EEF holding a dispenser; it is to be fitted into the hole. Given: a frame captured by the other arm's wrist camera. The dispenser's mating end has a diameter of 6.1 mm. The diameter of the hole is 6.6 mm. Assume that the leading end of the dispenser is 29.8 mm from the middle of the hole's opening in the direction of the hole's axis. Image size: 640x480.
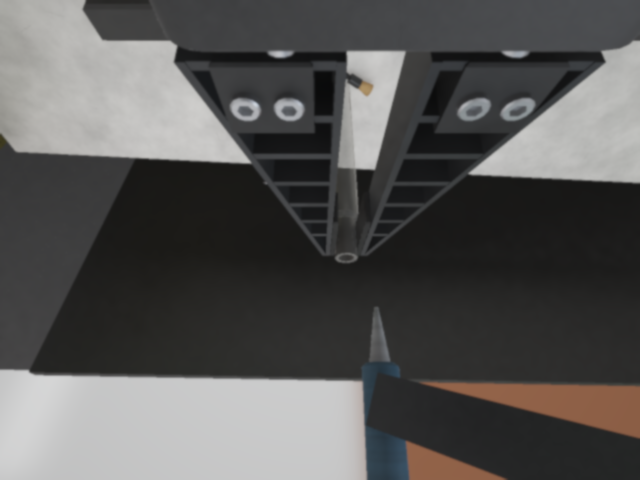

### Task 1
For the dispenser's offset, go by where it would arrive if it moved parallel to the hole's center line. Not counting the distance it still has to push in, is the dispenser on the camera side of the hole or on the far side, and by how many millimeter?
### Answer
On the camera side, 25.4 mm.
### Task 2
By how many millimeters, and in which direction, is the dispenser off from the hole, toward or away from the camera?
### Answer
25.4 mm toward the camera
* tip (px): (376, 307)
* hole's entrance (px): (346, 257)
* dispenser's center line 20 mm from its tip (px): (380, 375)
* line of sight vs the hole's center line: 65°
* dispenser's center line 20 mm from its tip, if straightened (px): (381, 375)
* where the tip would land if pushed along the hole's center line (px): (369, 225)
